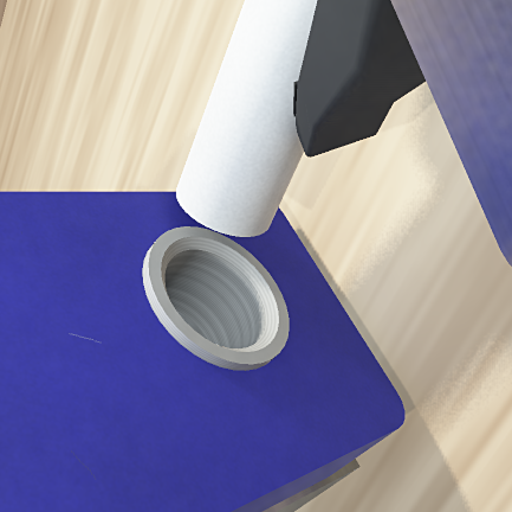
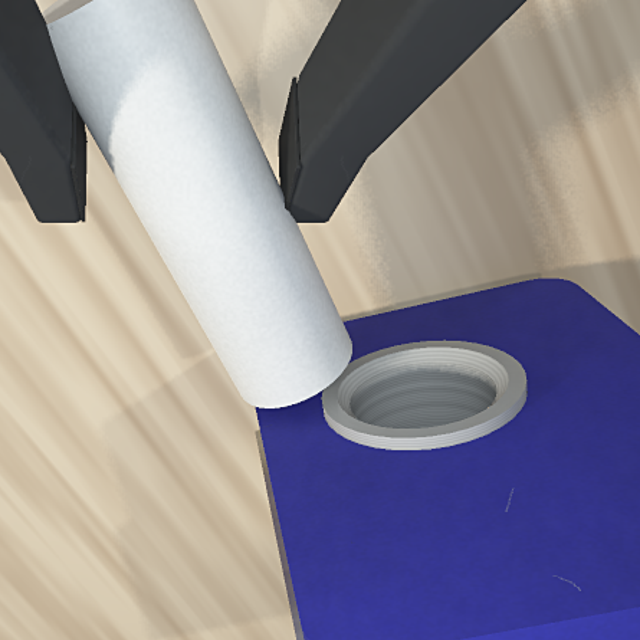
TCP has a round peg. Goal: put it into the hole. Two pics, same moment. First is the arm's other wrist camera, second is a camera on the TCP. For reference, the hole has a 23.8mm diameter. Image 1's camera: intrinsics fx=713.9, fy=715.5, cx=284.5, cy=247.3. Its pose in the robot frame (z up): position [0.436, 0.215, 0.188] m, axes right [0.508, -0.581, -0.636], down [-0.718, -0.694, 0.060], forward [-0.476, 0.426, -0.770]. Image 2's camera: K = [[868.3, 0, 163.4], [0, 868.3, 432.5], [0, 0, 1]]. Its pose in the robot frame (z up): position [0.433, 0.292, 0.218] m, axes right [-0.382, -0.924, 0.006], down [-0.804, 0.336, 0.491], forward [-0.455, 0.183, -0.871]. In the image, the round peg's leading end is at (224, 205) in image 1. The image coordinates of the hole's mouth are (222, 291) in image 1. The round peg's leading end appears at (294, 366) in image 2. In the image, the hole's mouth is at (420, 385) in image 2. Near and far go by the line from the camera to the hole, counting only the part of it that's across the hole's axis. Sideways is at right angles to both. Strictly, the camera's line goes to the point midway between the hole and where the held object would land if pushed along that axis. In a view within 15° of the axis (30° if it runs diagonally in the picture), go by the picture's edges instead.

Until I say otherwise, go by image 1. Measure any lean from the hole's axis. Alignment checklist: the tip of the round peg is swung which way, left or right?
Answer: right
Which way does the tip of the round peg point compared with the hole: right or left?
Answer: Right
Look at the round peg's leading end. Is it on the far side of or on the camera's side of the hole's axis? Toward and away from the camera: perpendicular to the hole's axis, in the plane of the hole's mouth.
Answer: Far side
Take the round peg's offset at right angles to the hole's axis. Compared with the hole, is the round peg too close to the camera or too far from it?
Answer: Too far
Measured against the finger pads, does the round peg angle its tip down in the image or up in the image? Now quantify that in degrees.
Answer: Down, 28°
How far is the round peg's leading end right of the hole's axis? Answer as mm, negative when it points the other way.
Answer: -11.6
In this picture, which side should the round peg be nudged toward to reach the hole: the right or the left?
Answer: It should be nudged toward the right.
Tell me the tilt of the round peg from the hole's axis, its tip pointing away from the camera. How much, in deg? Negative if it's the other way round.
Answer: -1
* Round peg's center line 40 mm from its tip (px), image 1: (294, 34)
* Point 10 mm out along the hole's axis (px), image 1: (251, 261)
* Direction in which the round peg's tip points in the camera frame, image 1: [-0.37, 0.77, 0.52]
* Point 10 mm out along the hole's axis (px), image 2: (414, 331)
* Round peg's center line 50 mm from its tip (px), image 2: (163, 113)
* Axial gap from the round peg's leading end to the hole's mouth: 3.1 mm
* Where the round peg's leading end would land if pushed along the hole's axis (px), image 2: (297, 381)
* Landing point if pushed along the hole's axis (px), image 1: (216, 214)
